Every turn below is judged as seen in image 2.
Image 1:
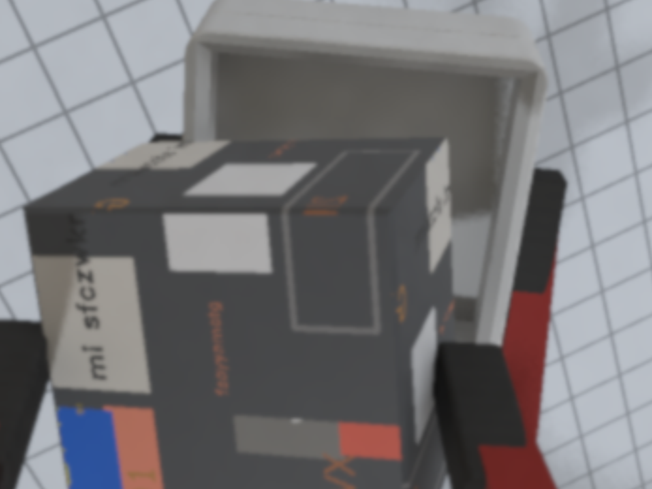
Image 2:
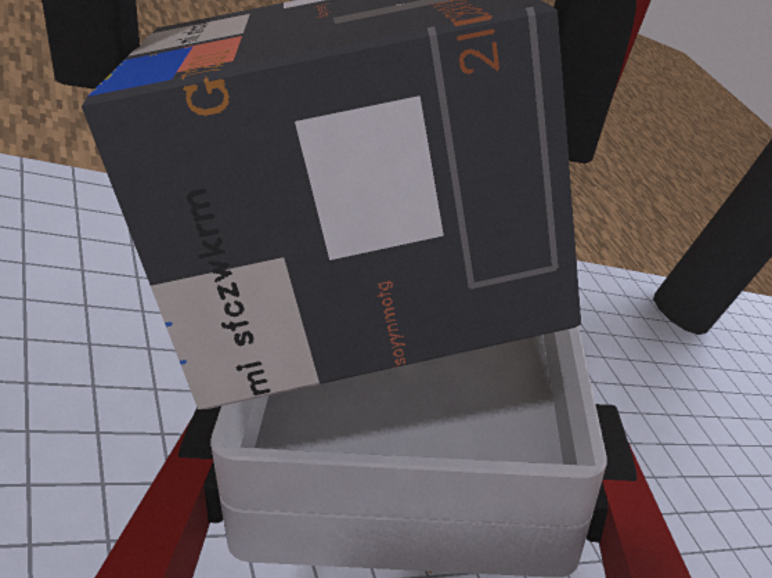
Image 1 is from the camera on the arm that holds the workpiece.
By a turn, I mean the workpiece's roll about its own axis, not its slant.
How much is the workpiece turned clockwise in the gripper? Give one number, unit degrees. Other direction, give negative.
-9
